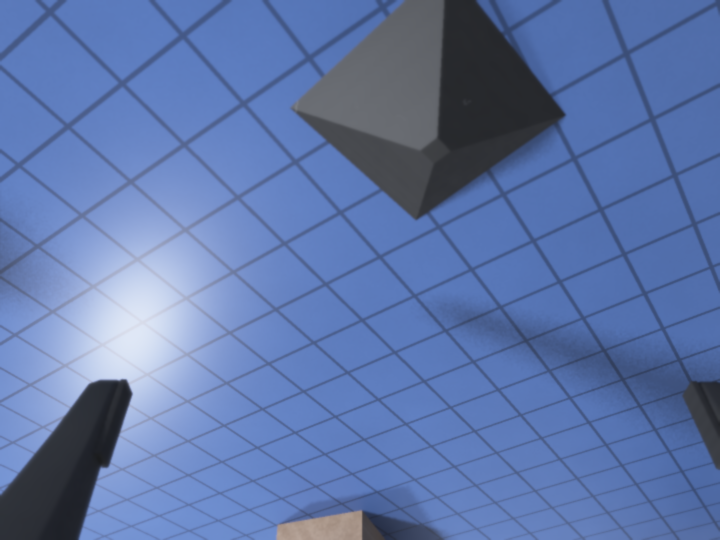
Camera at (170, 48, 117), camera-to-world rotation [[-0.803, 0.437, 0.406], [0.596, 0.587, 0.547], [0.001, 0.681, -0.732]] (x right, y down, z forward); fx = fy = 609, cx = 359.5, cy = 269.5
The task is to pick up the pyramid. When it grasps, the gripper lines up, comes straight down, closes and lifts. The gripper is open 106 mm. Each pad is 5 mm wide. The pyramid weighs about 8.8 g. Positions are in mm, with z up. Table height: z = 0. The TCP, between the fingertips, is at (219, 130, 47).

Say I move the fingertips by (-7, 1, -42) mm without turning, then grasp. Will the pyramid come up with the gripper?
No

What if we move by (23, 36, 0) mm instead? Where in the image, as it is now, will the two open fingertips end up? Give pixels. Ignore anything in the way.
(189, 493) and (634, 494)

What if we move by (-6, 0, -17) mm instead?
(171, 307) and (683, 309)
